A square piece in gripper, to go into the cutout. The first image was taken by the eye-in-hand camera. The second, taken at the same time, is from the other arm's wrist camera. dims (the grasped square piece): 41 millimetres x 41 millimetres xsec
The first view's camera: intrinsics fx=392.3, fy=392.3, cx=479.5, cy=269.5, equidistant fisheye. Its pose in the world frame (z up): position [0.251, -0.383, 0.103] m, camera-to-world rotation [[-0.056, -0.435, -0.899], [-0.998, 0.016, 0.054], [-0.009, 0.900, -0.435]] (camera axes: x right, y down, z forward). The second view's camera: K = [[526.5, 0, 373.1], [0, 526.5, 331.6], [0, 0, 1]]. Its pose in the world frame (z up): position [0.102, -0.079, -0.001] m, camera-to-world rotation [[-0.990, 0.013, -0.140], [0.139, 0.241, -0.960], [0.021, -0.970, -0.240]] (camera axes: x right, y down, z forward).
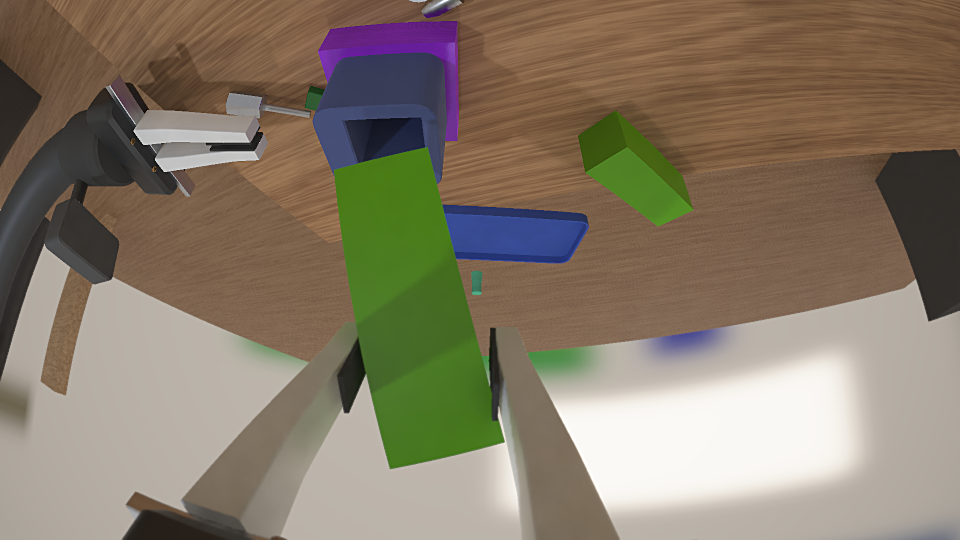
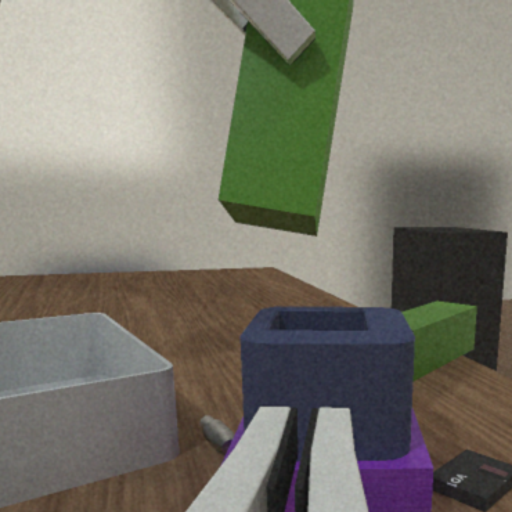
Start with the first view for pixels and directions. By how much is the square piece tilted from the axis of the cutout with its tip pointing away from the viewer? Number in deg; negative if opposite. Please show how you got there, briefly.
If it were straight, the square piece would be seen about 53° from end-on
It's seen about 58° from end-on
Its rear end leans 58 - 53 = 5° away from the viewer, so its tip points toward the viewer
So: -5
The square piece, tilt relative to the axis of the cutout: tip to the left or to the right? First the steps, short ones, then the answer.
Tip at [388, 182]
50 mm back along its center line: [408, 283]
If it were straight, that would be at [372, 280]
The difference has a component of 36.2 px to the right
At about 2.42 px/mm, that's 36.2 / 2.42 = 15.0 mm
Its rear end leans asin(15.0 / 50) = 17° that way, so its tip points to the left
So: Left
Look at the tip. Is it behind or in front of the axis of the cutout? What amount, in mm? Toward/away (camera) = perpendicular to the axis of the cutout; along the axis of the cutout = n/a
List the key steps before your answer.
The first view: tip at [388, 182], cutout at [387, 146]
The second view: tip at [272, 219], cutout at [320, 318]
Let g be the gap along the axis, d the offset away from the first view's camera, and s the offset to the right in the first view
s ≈ 3.6 mm
In the first view it looks 16.2 mm out along the axis: 0.74 g + 0.68 d - 0.01 s = 16.2
In the second view it looks 45.8 mm out along the axis: 0.98 g - 0.07 d + 0.21 s = 45.8
Solving: g = 44.2 mm, d = -24.3 mm
So: In front, 24.3 mm
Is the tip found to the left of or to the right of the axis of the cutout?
Right
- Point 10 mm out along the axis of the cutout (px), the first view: [385, 159]
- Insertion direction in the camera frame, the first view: [0.01, -0.90, 0.44]
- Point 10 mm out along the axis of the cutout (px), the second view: [320, 297]
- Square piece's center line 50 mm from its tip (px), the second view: [288, 114]
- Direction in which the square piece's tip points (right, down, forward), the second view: [-0.15, 0.99, -0.04]
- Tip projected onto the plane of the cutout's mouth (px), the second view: [274, 313]
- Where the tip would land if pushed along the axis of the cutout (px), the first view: [400, 117]
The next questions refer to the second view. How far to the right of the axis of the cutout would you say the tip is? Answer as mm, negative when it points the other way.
-21.5
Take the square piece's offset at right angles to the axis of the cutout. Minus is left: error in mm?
-21.5 mm
